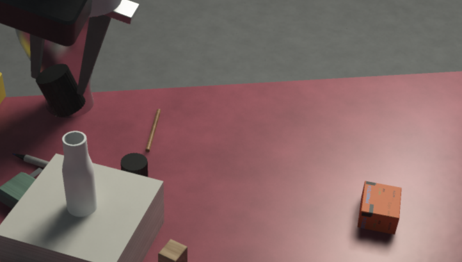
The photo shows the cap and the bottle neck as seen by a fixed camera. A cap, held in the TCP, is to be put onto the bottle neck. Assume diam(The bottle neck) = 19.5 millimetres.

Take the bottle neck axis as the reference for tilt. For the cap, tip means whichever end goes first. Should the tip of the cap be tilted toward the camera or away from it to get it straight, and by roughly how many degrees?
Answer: Away from the camera, 8°
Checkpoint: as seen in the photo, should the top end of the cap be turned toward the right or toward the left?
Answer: right
